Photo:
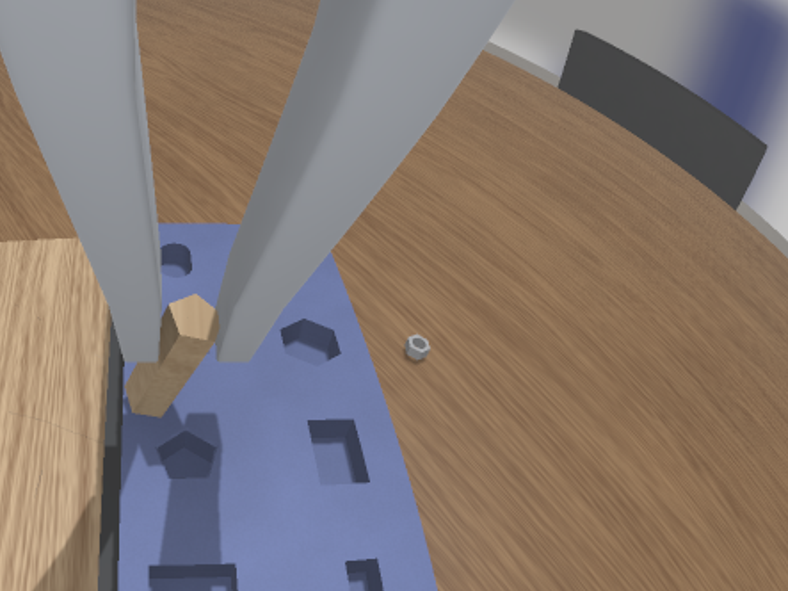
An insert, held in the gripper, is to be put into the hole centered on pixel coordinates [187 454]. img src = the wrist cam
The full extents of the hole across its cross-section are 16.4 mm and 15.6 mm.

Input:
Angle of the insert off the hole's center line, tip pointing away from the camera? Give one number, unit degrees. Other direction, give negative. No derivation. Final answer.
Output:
8

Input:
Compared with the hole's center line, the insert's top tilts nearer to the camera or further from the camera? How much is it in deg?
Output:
nearer, 8 deg

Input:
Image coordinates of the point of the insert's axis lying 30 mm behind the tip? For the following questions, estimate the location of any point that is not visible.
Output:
(182, 340)

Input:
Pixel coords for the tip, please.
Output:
(147, 397)

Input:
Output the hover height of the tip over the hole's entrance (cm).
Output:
0.2 cm

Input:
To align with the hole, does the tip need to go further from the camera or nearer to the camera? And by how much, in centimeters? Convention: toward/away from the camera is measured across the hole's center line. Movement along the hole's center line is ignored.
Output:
nearer, 1.8 cm

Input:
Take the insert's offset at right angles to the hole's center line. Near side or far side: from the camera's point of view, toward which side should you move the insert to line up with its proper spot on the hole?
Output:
Near side

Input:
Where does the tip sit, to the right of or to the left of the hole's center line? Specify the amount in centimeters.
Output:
left, 1.2 cm

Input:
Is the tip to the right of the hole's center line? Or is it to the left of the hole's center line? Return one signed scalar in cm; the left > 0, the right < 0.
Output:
1.2

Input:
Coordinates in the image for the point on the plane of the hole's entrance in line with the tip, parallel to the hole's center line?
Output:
(147, 402)

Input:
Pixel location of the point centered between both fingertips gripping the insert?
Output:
(186, 335)

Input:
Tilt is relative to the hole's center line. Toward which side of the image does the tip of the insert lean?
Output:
Left

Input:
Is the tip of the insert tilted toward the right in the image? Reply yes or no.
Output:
no

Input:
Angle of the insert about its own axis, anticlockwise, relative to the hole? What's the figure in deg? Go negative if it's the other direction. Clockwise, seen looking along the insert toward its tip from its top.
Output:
0
